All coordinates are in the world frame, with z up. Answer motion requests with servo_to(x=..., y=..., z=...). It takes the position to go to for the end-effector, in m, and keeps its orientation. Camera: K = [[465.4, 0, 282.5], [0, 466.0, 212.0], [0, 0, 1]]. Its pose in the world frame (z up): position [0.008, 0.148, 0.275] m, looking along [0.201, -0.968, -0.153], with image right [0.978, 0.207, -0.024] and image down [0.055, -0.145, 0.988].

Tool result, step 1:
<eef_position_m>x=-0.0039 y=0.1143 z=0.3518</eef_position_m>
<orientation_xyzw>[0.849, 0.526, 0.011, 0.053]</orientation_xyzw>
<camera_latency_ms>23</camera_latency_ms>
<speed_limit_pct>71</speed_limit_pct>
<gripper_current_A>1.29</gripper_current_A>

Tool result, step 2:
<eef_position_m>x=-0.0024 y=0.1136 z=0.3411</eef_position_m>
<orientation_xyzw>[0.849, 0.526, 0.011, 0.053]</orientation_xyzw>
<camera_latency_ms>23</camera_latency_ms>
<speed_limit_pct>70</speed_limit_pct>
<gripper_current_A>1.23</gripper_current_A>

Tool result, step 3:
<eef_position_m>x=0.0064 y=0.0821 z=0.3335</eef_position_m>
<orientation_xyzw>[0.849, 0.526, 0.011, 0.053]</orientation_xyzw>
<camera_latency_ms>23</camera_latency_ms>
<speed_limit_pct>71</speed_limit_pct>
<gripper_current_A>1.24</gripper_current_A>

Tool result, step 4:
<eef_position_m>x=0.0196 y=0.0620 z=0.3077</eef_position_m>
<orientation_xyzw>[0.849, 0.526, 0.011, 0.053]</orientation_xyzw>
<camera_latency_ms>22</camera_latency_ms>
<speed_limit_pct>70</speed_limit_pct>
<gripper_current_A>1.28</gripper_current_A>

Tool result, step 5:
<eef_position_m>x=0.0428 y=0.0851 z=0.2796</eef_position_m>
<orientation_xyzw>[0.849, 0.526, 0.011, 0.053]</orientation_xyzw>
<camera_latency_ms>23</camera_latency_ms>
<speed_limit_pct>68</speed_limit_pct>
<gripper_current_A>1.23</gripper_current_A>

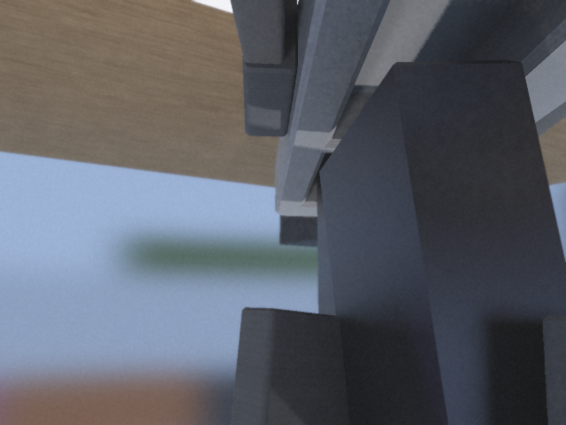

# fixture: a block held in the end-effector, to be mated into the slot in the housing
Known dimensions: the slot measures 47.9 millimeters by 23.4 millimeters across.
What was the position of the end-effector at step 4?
x=0.0196 y=0.0620 z=0.3077
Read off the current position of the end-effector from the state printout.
x=0.0428 y=0.0851 z=0.2796
